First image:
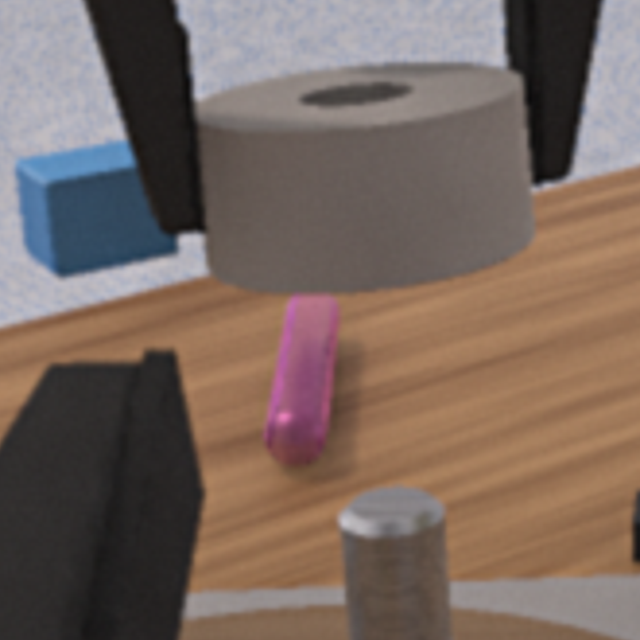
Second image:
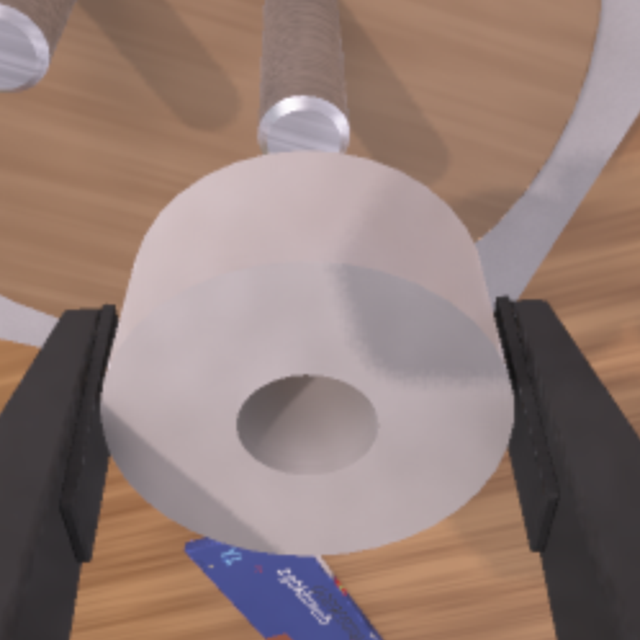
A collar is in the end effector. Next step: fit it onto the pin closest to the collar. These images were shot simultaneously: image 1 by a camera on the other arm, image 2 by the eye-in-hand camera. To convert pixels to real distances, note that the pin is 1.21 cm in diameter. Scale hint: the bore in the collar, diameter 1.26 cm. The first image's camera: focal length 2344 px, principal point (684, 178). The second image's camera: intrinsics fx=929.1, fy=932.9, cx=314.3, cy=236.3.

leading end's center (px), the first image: (372, 249)
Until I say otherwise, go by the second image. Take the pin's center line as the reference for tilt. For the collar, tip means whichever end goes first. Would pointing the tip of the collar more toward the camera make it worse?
No
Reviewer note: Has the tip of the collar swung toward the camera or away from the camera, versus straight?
The tip has swung 4° away from the camera.
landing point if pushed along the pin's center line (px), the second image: (304, 140)
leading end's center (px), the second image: (307, 302)
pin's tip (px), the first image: (391, 504)
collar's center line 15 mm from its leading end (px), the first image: (358, 116)
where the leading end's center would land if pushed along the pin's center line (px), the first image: (391, 503)
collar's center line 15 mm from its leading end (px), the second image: (307, 407)
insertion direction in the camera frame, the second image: [-0.02, -0.63, 0.78]
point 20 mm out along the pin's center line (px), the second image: (306, 239)
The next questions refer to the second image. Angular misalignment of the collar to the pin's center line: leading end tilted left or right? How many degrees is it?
right, 1°
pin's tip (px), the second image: (303, 141)
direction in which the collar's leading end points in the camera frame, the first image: [0.07, 0.97, 0.23]
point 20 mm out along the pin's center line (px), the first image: (379, 339)
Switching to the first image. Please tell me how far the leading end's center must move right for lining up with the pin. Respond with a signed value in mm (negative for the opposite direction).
0.0
